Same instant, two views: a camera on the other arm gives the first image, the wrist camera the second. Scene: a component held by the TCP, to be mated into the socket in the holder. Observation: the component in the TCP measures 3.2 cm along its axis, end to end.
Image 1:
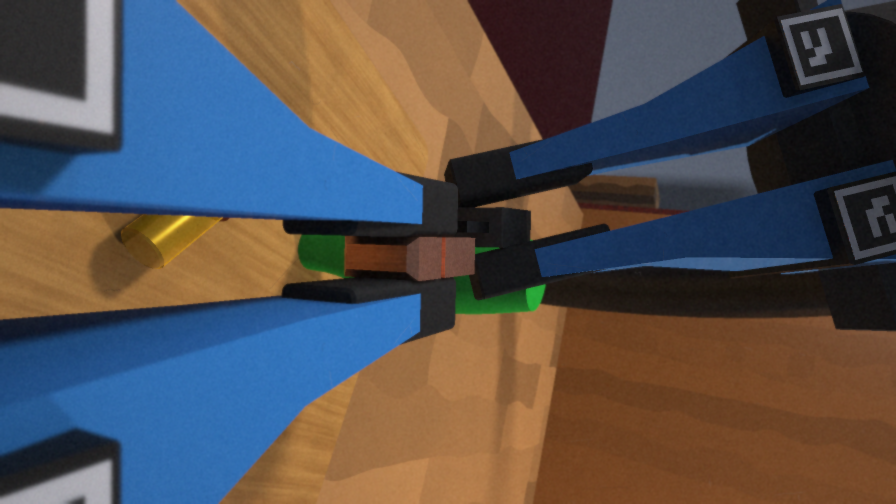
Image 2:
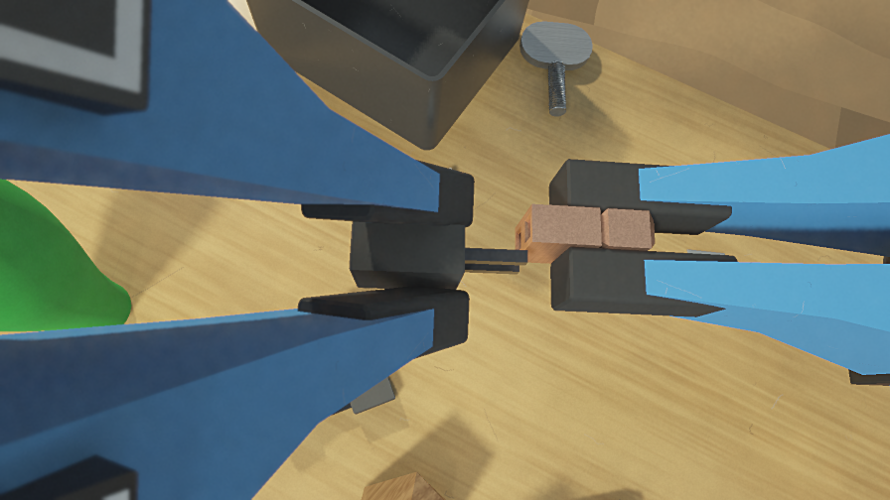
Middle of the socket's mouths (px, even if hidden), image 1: (441, 254)
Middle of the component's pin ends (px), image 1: (444, 226)
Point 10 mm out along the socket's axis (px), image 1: (462, 253)
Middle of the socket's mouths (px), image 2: (522, 234)
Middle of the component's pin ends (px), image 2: (522, 262)
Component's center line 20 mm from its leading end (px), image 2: (419, 258)
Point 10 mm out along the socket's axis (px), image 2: (472, 231)
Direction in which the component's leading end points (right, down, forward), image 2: [1.00, 0.04, 0.06]
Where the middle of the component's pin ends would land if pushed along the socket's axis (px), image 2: (523, 262)
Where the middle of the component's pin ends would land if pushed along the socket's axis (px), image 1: (443, 226)
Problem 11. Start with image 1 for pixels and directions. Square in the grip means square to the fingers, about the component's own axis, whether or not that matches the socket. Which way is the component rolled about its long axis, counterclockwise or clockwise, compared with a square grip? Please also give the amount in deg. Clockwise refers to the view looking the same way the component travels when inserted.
16° counterclockwise
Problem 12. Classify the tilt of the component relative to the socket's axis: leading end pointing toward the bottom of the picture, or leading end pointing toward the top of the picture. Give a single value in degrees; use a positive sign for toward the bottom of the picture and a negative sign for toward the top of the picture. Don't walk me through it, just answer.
1
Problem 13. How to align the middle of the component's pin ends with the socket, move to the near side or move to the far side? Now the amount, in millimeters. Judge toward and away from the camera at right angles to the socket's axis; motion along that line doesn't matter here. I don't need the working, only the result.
0.5 mm to the far side
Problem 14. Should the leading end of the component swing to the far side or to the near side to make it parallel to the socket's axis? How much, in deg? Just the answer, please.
1° to the far side
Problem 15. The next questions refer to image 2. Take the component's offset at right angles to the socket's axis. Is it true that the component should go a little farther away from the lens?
Yes
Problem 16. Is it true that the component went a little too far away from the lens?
No
